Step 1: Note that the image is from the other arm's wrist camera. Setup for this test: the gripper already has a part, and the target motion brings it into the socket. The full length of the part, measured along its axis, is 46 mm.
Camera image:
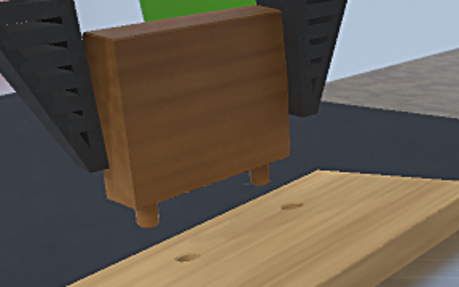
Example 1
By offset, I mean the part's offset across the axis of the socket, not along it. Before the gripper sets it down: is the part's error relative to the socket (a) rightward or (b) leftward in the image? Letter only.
b

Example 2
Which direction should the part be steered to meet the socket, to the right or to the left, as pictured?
It should be steered to the right.

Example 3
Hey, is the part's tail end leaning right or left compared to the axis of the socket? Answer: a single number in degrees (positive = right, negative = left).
+7

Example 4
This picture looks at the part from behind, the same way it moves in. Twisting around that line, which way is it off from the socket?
Clockwise.

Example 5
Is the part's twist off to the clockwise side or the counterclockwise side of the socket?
clockwise

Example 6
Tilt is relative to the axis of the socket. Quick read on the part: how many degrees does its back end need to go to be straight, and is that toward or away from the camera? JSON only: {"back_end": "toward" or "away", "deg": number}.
{"back_end": "away", "deg": 6}

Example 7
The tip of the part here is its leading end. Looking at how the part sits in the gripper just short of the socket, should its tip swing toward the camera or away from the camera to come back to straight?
Its tip should swing 6° toward the camera.

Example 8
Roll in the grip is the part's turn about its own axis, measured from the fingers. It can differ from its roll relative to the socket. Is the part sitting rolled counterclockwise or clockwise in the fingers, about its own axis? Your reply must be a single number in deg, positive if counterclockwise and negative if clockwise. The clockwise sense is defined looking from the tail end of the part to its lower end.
+16

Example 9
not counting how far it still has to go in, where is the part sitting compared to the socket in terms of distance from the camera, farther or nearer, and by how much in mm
farther, 7.0 mm

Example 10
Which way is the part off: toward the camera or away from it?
Away from the camera, 7.0 mm.

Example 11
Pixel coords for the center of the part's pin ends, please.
(207, 202)

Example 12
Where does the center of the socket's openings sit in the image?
(243, 229)

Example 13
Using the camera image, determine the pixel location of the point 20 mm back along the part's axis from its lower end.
(201, 127)

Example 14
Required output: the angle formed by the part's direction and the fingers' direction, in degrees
9

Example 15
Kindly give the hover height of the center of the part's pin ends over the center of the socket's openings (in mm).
6.8

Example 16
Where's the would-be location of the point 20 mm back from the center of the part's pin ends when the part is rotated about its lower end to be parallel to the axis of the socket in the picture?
(190, 126)

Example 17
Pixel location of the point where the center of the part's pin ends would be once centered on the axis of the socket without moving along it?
(237, 204)

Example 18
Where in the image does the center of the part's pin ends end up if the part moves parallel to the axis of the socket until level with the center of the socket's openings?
(213, 227)
